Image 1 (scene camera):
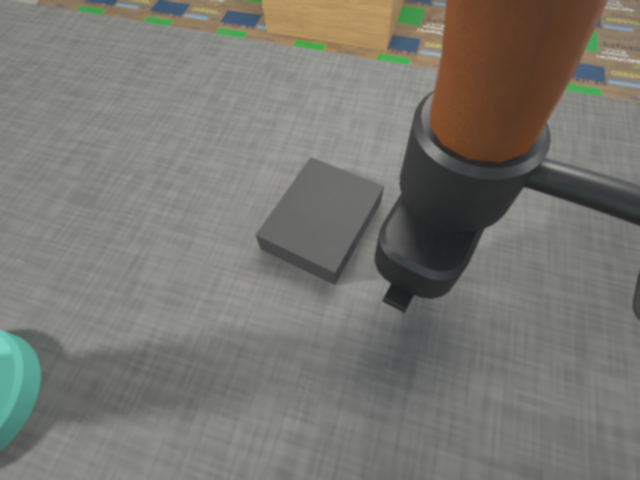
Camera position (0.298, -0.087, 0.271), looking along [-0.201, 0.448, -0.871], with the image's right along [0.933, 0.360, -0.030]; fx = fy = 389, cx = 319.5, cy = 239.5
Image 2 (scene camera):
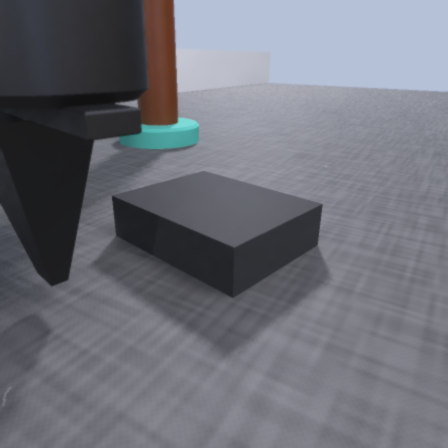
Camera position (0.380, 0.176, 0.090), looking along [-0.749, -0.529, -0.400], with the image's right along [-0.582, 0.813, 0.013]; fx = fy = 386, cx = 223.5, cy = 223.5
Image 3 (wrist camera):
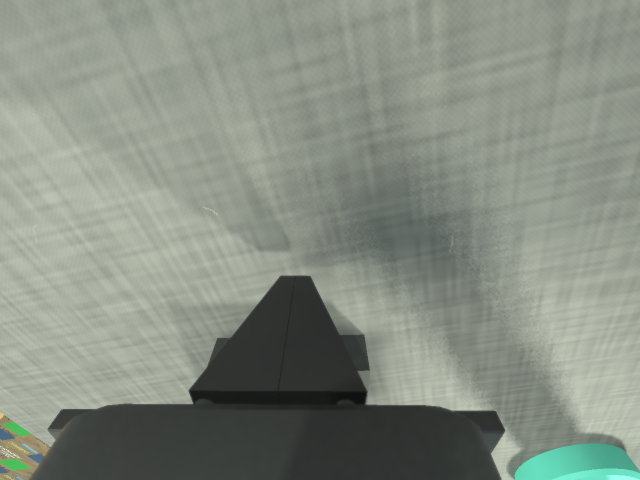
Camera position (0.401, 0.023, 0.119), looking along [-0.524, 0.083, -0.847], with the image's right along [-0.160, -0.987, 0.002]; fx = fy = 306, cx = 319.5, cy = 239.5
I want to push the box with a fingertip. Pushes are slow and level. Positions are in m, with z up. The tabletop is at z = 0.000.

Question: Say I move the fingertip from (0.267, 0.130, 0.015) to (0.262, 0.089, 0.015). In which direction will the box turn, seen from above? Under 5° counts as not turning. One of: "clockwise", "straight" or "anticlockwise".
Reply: clockwise
